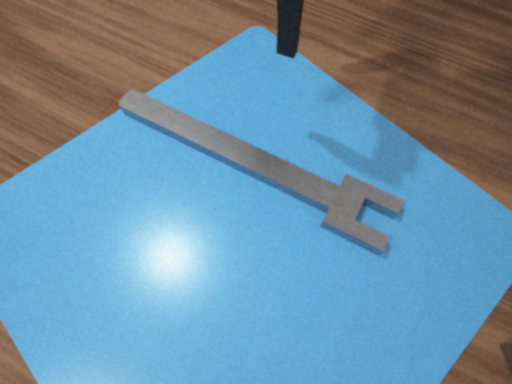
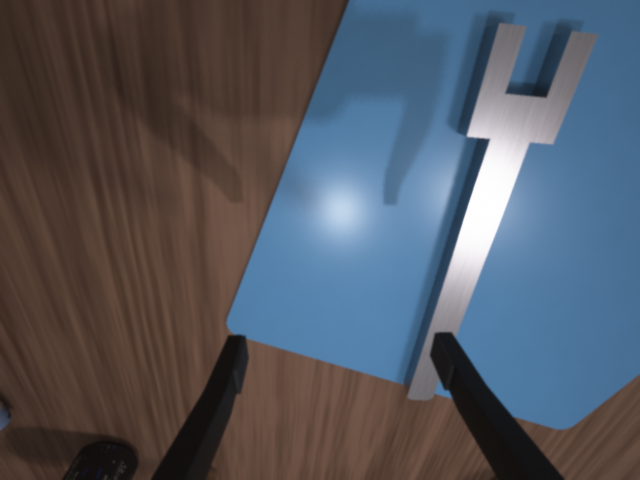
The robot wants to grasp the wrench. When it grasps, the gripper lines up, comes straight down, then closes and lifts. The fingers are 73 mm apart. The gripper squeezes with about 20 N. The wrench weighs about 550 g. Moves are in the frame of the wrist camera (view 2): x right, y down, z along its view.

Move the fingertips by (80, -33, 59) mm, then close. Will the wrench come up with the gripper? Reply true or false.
false

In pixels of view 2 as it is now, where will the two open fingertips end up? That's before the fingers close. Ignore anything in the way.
(409, 254) and (532, 253)
